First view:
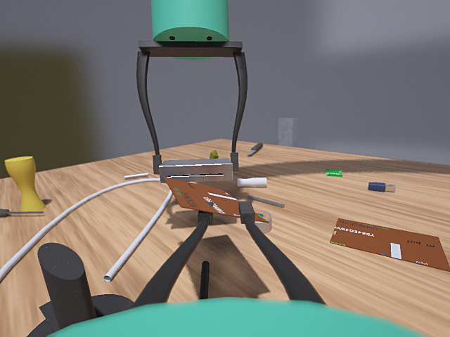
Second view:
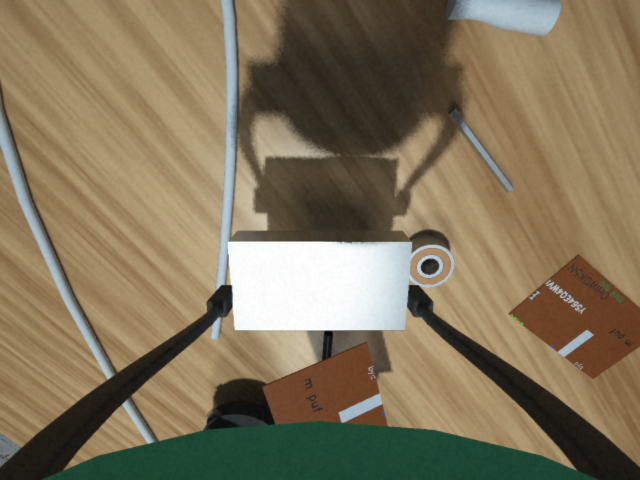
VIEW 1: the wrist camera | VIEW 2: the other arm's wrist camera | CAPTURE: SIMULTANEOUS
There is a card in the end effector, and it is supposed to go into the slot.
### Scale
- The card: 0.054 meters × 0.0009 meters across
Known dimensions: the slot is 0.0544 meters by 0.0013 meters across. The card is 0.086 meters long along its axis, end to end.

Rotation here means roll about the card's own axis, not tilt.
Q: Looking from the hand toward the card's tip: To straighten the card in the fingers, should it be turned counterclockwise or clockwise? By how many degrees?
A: counterclockwise, 18 deg
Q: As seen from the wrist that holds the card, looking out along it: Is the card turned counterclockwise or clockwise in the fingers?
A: clockwise
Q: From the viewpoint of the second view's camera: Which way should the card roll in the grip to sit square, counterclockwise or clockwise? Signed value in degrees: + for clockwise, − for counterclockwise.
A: 18
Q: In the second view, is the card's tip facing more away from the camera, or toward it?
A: toward
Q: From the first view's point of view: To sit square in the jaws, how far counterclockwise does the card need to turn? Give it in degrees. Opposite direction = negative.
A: 18
